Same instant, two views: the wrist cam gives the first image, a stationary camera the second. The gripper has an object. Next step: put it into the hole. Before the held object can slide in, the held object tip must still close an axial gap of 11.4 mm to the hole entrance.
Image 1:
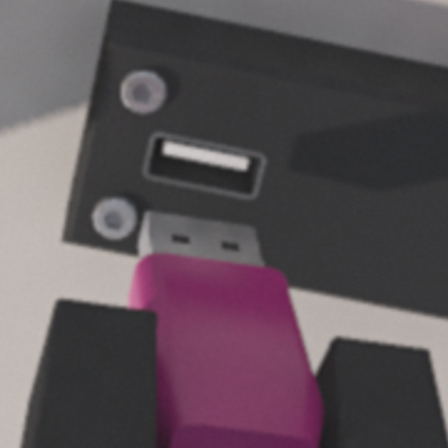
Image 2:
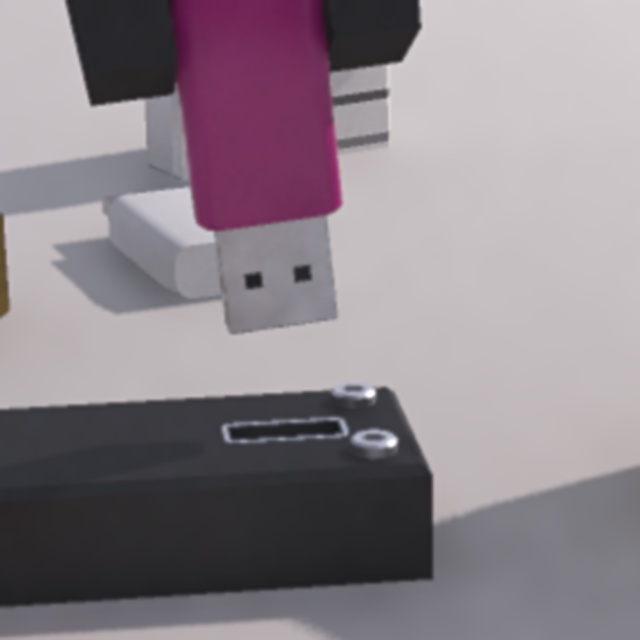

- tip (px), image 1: (196, 236)
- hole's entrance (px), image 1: (204, 166)
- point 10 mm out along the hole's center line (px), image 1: (204, 204)
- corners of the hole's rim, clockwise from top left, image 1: (155, 135), (262, 157), (252, 196), (146, 174)
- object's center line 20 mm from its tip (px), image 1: (215, 333)
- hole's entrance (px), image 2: (285, 430)
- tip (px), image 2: (281, 321)
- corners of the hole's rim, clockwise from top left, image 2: (226, 426), (338, 419), (344, 434), (230, 441)
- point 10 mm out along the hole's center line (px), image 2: (283, 343)
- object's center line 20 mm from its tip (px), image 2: (260, 141)
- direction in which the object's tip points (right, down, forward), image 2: [0.12, 0.91, 0.39]
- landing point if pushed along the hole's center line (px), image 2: (283, 420)
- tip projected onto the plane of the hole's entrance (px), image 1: (195, 191)
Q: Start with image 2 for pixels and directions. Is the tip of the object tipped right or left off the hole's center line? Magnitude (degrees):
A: 5.2° right
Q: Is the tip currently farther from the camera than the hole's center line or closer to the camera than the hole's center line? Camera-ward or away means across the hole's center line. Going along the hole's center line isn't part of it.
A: farther
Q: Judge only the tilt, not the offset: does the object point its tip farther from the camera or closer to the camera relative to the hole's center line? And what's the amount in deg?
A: 0.7° farther
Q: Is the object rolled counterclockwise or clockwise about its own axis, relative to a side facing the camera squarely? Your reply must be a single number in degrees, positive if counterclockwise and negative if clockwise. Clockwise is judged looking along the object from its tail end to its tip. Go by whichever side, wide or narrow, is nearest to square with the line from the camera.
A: 5.0
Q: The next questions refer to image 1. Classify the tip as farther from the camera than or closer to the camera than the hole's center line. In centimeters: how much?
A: 0.32 cm farther
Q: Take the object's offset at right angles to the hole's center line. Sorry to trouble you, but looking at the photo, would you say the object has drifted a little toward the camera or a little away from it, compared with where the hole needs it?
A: away
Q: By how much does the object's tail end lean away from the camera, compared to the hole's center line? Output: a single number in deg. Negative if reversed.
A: 1.1
